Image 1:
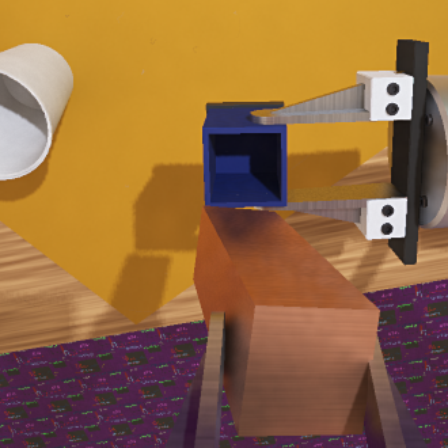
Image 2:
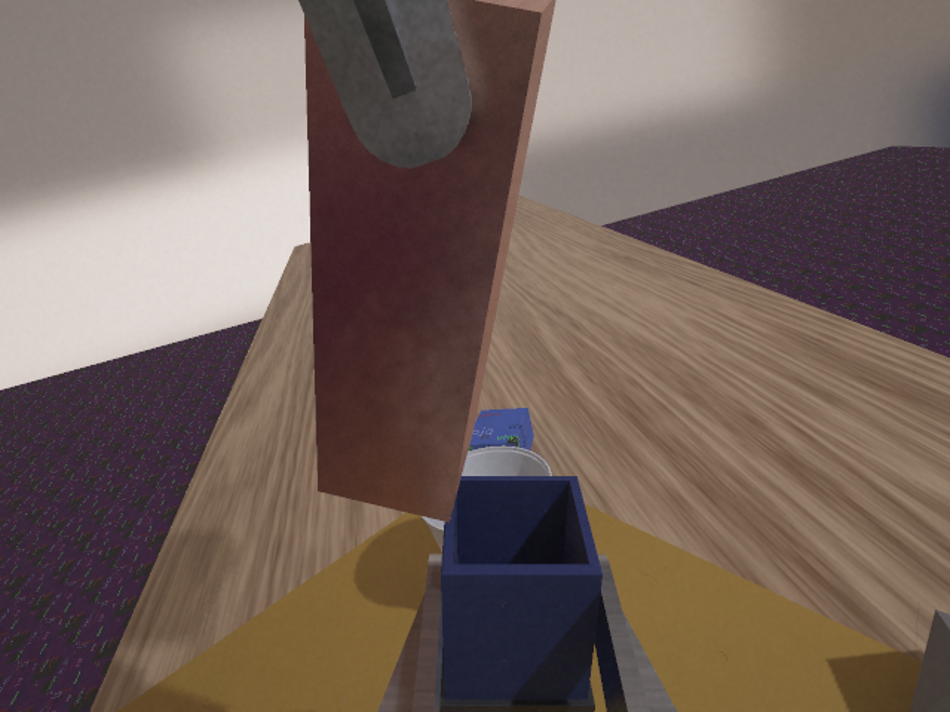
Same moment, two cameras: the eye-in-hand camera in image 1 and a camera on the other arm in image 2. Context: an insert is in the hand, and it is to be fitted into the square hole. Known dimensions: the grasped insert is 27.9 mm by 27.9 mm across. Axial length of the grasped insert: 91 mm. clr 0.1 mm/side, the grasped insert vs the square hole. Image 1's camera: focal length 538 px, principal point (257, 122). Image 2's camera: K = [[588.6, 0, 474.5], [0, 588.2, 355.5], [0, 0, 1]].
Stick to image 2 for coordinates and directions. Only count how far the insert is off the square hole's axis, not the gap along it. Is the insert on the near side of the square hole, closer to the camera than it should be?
No

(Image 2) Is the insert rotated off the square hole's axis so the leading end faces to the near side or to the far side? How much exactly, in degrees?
12° to the far side

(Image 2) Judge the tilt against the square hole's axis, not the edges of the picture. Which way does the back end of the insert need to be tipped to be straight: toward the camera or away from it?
The back end needs to be tipped away from the camera.

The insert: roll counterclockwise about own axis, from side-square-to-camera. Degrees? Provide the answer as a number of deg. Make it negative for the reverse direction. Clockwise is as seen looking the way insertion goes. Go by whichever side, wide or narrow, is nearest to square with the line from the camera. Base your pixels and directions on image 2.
-12

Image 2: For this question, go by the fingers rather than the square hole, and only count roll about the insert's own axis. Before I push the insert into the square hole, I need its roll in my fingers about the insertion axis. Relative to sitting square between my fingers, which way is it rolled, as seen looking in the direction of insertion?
Clockwise

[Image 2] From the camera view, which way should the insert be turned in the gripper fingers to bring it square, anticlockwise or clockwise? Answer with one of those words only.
anticlockwise

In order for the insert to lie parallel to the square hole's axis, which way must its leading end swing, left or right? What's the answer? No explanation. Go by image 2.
Right

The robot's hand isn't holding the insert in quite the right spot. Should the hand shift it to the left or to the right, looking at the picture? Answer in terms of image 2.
It should shift it to the right.

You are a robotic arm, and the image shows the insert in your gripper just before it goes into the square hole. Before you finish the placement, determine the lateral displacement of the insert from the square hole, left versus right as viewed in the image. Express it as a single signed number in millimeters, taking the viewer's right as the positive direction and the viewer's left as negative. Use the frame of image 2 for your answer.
-25.6 mm

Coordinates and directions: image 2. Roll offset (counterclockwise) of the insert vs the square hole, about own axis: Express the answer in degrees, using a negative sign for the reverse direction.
-9
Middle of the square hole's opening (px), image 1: (245, 168)
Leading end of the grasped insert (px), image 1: (234, 244)
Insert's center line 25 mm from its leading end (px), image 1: (247, 267)
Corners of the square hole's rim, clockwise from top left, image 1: (208, 133), (281, 132), (281, 201), (210, 202)
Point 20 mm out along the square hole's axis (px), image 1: (245, 185)
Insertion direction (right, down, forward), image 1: [-0.02, -0.22, 0.98]
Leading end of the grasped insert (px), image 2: (401, 458)
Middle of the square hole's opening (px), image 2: (516, 518)
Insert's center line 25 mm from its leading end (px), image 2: (410, 371)
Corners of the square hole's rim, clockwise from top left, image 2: (456, 480), (569, 480), (589, 564), (452, 564)
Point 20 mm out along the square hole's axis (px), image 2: (519, 444)
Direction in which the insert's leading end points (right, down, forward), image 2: [-0.14, 0.79, 0.59]
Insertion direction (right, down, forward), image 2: [0.00, 0.91, 0.42]
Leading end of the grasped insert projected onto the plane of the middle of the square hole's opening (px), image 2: (404, 505)
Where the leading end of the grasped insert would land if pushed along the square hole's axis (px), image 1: (235, 230)
